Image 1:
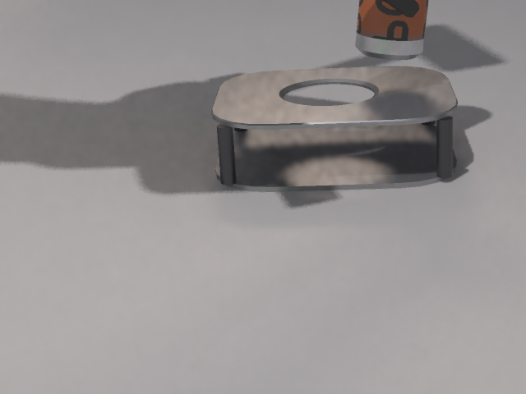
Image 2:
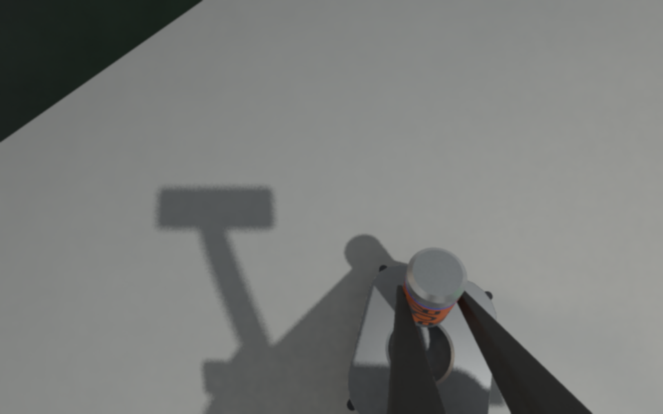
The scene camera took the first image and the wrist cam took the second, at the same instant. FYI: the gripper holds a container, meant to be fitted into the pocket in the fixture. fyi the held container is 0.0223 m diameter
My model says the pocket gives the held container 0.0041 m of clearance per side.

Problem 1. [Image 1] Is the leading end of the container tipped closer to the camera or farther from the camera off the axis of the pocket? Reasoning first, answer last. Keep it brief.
Leading end at (388, 54)
10 mm back along its center line: (391, 24)
If it were straight, that would be at (387, 24)
The difference has a component of 0.3 px farther from the camera
At about 0.66 px/mm, that's 0.3 / 0.66 = 0.5 mm
Its rear end leans asin(0.5 / 10) = 3° that way, so its leading end points closer to the camera
So: closer
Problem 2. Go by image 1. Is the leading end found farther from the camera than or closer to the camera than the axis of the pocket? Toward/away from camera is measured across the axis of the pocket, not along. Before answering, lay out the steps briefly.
Leading end at (388, 54), pocket at (328, 91)
Gap along the axis ≈ 11.3 mm
Pushed straight in, it lands at (388, 86)
Its miss has a component of 2.9 px farther from the camera
Scale that way ≈ 0.81 px/mm
Offset = 2.9 / 0.81 = 3.6 mm
So: farther
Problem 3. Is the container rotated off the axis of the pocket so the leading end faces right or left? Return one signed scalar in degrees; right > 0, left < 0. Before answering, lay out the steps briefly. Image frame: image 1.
Leading end at (388, 54)
10 mm back along its center line: (391, 24)
If it were straight, that would be at (387, 24)
The difference has a component of 3.6 px right
At about 3.07 px/mm, that's 3.6 / 3.07 = 1.2 mm
Its rear end leans asin(1.2 / 10) = 7° that way, so its leading end points left
So: -7
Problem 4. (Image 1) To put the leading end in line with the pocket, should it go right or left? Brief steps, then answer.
Leading end at (388, 54), pocket at (328, 91)
Gap along the axis ≈ 11.3 mm
Pushed straight in, it lands at (388, 86)
Its miss has a component of 59.9 px right
Scale that way ≈ 3.0 px/mm
Offset = 59.9 / 3.0 = 20.0 mm
So: left
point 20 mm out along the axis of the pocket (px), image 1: (326, 32)
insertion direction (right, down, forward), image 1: [0.05, 0.93, 0.36]
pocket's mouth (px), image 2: (419, 350)
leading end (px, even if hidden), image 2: (423, 304)
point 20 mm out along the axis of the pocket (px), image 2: (425, 348)
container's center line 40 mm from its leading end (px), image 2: (435, 276)
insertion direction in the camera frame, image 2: [0.11, 0.41, 0.91]
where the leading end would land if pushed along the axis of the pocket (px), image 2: (420, 308)
